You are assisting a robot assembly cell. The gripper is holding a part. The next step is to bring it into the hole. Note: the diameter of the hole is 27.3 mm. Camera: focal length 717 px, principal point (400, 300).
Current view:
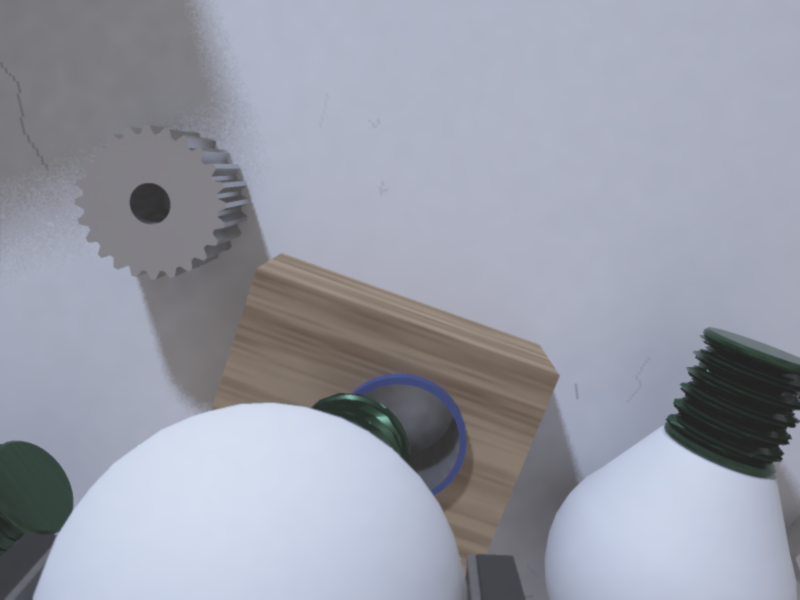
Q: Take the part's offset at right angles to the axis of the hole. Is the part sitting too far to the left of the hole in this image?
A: Yes
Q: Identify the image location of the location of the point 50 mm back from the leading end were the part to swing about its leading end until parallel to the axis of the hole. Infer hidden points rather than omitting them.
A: (319, 582)
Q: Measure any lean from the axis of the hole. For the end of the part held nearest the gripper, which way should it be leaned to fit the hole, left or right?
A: right
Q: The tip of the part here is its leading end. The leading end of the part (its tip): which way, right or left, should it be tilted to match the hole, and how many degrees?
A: Left, 7°
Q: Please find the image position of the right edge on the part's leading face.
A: (406, 460)
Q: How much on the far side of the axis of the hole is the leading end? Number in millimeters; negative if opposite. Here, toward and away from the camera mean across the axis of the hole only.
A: -0.6
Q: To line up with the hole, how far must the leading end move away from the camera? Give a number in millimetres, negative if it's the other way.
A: 0.6
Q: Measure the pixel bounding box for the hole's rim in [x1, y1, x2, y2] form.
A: [339, 384, 459, 497]
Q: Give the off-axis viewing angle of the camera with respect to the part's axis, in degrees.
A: 25°
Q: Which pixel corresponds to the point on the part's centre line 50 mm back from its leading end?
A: (280, 577)
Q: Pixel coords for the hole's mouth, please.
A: (399, 442)
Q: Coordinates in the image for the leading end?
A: (352, 449)
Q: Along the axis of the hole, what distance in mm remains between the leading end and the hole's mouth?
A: 9.7 mm
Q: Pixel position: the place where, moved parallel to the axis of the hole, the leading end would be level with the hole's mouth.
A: (356, 432)
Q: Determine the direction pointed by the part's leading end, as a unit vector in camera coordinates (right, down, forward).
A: [0.14, -0.17, 0.97]
